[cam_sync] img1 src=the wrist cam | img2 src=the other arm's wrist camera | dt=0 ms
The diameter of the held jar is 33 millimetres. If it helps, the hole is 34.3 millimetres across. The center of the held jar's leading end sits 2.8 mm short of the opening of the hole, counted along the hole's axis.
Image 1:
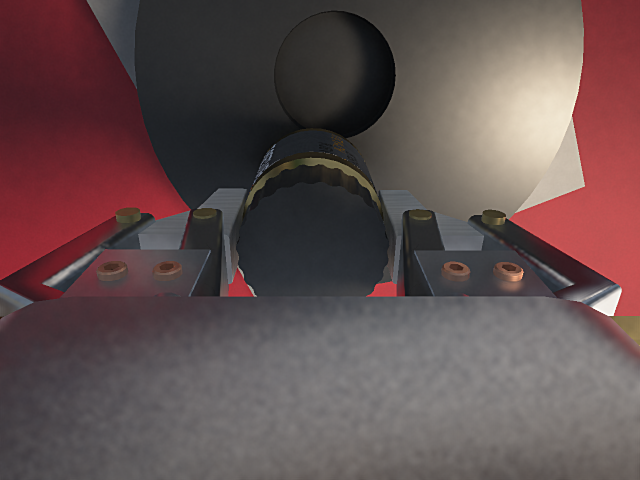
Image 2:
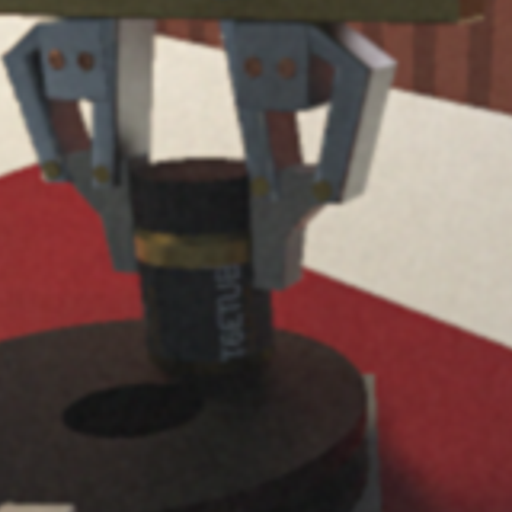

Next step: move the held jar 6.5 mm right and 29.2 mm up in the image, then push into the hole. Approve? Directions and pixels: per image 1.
Yes. It's already straight, so go ahead.
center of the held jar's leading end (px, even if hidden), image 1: (313, 181)
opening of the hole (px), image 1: (335, 78)
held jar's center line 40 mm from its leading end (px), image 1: (313, 239)
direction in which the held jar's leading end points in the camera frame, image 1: [-0.03, -0.42, 0.91]
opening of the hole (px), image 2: (132, 409)
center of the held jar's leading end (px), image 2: (212, 360)
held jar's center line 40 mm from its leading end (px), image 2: (199, 199)
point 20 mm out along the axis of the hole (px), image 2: (120, 329)
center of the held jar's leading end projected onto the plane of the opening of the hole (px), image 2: (213, 370)
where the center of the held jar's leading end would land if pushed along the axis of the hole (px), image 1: (313, 179)

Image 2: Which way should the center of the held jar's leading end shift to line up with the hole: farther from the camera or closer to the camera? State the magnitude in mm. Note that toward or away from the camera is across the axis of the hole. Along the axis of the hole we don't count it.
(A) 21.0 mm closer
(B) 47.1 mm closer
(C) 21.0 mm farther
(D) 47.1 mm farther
A

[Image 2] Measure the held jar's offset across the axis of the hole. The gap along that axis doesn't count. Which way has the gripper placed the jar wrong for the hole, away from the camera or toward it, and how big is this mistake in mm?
Away from the camera, 21.0 mm.
